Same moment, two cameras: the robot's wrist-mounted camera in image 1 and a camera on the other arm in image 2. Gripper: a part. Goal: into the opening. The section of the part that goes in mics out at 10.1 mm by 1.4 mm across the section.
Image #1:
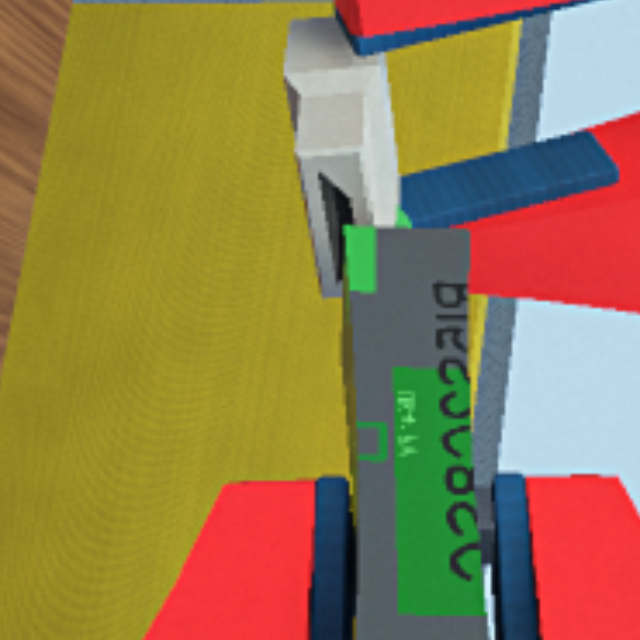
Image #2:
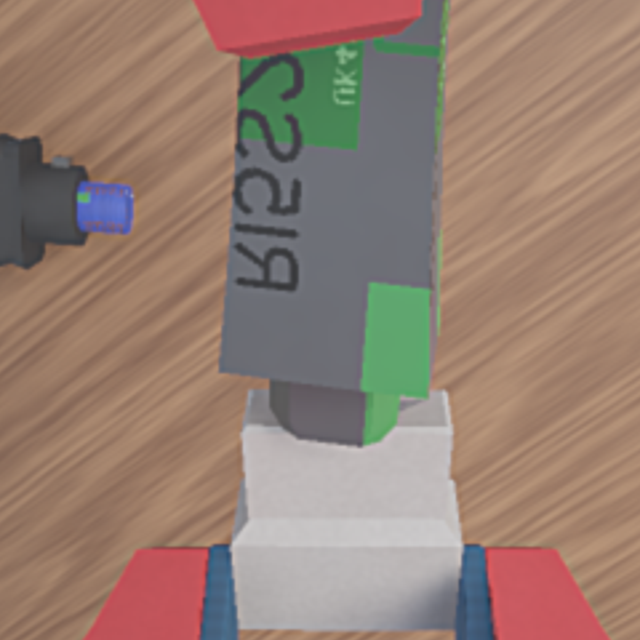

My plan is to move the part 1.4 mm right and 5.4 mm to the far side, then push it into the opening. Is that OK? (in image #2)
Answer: Not yet. Tilt the part's tail end 3° left, pivoting on its tip. Roll it 8° counterclockwise, as seen from its tail end. Then make that move, and push it straight in.
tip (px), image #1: [400, 240]
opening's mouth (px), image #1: [341, 229]
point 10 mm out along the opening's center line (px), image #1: [338, 299]
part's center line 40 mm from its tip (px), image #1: [413, 583]
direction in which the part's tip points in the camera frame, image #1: [-0.01, -0.64, 0.77]
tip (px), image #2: [330, 439]
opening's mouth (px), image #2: [347, 407]
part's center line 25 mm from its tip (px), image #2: [345, 120]
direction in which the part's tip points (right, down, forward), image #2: [-0.05, 0.80, 0.60]
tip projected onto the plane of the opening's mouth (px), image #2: [330, 446]
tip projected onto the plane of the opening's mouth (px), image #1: [400, 235]
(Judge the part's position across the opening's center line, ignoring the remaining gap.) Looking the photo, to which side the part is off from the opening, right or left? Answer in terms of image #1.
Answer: Right
